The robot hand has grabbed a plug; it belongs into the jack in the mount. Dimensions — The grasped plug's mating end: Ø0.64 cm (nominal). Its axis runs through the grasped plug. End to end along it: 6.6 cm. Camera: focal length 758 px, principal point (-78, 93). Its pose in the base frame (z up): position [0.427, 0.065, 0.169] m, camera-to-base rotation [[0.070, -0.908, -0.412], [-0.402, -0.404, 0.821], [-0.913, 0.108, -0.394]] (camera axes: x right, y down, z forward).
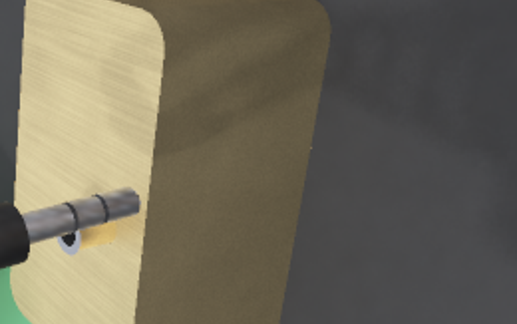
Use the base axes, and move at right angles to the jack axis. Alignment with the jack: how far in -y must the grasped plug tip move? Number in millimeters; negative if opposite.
-21.9
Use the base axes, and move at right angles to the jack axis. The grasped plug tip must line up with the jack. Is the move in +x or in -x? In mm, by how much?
23.5 mm -x
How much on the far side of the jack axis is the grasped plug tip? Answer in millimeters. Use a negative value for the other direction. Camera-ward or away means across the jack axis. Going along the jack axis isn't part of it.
-31.9
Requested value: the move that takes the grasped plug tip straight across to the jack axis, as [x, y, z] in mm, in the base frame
[-23.5, 21.9, 0.0]
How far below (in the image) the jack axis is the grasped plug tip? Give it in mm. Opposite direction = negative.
-4.2
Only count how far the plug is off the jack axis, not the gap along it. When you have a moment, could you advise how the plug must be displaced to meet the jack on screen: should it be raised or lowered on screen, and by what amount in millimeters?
Lowered, 4.2 mm
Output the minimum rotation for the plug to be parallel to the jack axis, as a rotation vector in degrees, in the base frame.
[-1, 3, 0]
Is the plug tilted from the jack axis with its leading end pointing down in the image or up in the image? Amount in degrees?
3.0° up
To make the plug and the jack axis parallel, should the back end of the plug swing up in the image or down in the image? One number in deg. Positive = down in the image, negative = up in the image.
-3.0
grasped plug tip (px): (133, 199)
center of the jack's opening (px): (67, 232)
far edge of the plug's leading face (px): (128, 201)
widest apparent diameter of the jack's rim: 28 px
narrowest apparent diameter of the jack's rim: 15 px
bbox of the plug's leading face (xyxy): [127, 189, 140, 209]
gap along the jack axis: 1.7 mm
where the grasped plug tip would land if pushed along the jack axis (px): (140, 198)
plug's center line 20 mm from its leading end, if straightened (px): (55, 215)
